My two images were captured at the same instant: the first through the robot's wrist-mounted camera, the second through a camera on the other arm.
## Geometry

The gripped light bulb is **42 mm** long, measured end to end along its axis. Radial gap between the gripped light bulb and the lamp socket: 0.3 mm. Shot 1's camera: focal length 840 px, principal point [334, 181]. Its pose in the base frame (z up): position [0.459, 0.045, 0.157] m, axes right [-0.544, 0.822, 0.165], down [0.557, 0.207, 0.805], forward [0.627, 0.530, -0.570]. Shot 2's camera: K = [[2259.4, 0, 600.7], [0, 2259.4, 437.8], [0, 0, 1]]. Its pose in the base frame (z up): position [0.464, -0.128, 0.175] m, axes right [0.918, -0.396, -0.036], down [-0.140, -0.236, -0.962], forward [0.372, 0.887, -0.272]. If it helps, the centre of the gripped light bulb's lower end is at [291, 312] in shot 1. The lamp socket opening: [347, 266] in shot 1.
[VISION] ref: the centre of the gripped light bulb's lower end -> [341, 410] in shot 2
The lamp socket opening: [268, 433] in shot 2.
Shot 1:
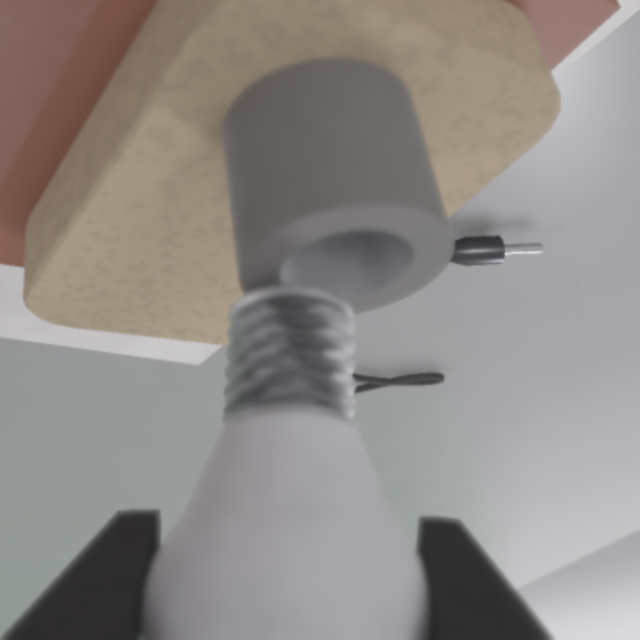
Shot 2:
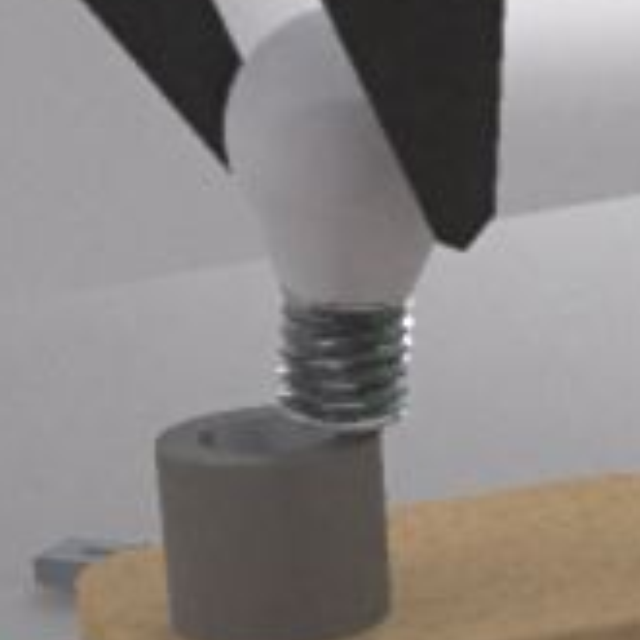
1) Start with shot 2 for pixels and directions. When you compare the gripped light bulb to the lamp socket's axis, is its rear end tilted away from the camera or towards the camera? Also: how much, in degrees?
6° towards
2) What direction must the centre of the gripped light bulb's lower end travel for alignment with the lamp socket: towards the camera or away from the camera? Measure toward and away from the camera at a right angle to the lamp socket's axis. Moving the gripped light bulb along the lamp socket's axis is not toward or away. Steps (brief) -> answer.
Shot 2: leading end at [341, 410], lamp socket at [268, 433]
Shot 1: leading end at [291, 312], lamp socket at [347, 266]
Let g be the gap along the axis, d the offset away from shot 2's camera, and s the offset to the right in shot 2
s ≈ 7.7 mm
In shot 2 it looks 1.9 mm out along the axis: 0.97 g + 0.26 d = 1.9
In shot 1 it looks -7.0 mm across the axis (right is positive): 0.58 d - 0.82 s = -7.0
Solving: g = 2.3 mm, d = -1.2 mm
=> away
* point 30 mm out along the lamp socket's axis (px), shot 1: [407, 560]
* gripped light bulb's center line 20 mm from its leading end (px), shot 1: [288, 499]
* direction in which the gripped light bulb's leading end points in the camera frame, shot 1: [-0.01, -0.81, 0.59]
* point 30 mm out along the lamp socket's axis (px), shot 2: [245, 149]
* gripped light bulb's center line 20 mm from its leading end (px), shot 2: [349, 226]
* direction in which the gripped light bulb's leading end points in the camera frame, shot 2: [-0.08, 0.93, 0.36]
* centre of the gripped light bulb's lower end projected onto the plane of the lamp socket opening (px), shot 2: [342, 431]
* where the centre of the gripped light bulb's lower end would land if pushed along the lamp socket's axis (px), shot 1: [288, 294]
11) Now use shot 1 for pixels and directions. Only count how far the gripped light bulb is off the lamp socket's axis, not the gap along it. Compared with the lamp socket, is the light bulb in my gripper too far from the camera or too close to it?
It's too far from the camera.
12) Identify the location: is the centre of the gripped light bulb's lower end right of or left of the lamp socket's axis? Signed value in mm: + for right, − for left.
-6.9
